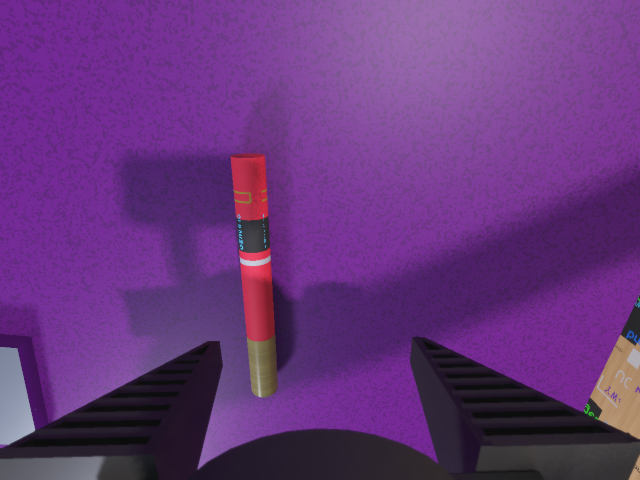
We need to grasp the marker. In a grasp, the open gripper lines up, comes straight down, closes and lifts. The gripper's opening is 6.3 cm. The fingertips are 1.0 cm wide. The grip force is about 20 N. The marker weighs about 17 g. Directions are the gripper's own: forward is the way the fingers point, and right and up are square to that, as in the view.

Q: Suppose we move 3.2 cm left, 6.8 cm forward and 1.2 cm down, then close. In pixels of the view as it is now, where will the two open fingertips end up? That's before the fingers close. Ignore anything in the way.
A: (193, 286) and (314, 284)

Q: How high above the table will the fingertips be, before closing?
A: 1.5 cm

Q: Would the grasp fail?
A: Yes.
